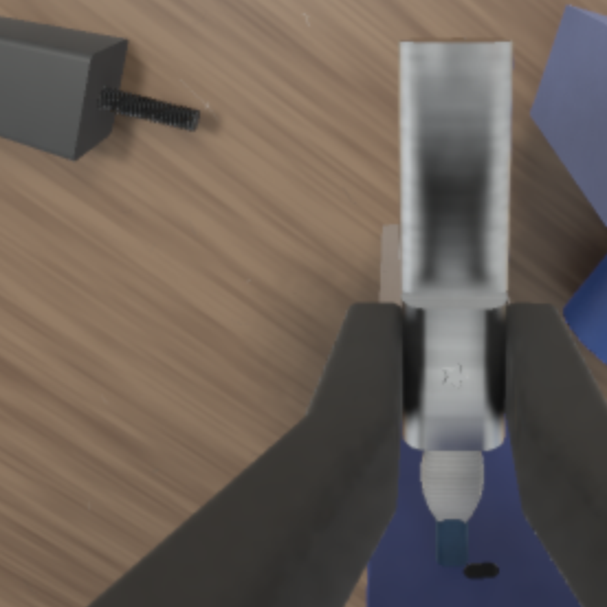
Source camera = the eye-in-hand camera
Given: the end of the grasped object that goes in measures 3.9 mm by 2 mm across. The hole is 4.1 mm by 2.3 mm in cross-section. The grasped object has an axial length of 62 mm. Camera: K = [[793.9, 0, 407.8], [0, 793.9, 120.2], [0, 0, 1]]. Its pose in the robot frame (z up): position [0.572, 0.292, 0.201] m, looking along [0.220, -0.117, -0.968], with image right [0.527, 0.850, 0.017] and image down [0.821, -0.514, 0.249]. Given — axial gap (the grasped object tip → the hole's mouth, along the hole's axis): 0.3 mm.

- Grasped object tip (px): x=451, y=560
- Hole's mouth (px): x=481, y=570
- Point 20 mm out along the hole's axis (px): x=472, y=422
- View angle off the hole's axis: 46°
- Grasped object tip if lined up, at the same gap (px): x=481, y=568
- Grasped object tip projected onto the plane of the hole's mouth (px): x=451, y=562
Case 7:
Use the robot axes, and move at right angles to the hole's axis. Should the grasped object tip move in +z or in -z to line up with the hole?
+z
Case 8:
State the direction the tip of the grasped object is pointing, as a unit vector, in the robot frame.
[0.85, -0.52, 0.04]
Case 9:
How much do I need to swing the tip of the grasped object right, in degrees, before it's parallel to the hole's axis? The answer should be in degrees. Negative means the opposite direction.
4
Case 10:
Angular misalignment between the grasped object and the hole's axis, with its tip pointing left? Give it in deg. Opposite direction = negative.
4
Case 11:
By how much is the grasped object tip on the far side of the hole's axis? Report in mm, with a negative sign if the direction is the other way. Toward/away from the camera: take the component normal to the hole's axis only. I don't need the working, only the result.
1.5
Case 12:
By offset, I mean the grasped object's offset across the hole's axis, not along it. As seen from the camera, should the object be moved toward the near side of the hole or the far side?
near
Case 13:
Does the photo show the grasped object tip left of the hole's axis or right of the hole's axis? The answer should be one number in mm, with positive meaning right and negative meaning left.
-3.4
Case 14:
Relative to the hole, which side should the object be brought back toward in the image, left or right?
Right
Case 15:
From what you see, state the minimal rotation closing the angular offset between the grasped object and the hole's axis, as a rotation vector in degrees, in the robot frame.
[1, 2, 4]
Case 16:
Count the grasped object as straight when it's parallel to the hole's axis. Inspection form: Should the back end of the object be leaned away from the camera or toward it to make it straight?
The back end should be leaned 2° toward the camera.
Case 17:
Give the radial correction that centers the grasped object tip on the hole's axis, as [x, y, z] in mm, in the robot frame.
[1.5, 3.0, 1.6]
